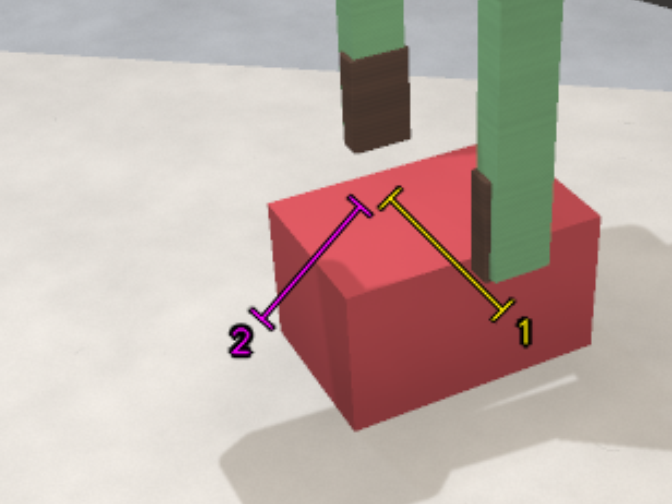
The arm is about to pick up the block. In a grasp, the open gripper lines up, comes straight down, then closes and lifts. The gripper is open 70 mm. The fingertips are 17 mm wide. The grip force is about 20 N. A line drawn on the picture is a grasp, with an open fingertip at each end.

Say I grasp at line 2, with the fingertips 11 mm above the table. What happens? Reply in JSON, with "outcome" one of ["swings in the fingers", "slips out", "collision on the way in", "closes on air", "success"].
{"outcome": "slips out"}
